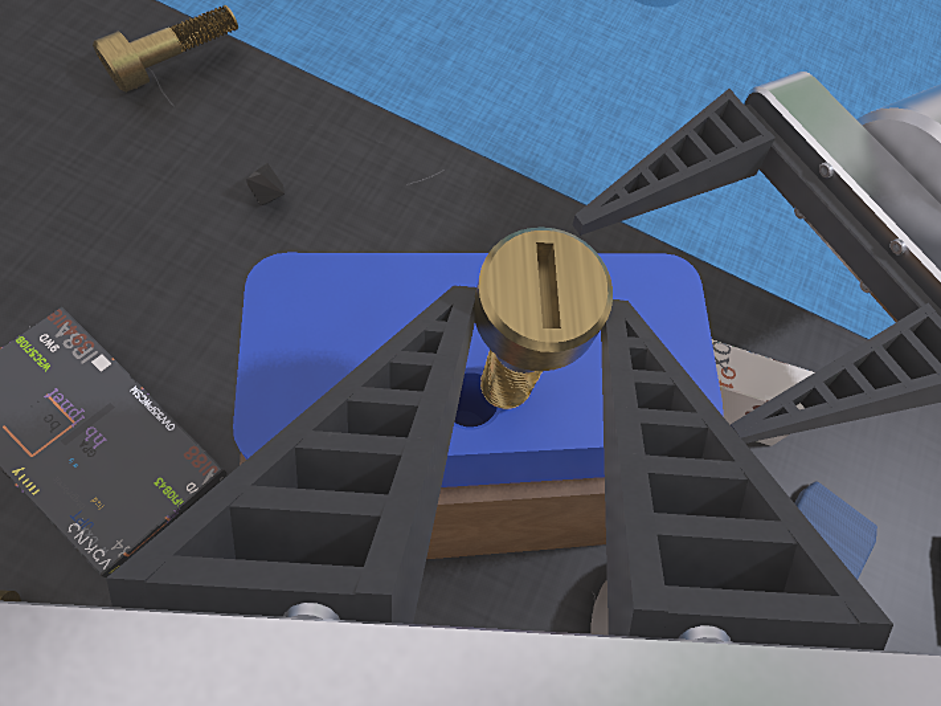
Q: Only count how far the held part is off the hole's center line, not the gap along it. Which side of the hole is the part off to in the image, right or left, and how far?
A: Right, 6.9 mm
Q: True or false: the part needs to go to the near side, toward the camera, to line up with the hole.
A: True
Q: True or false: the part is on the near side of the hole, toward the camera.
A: False
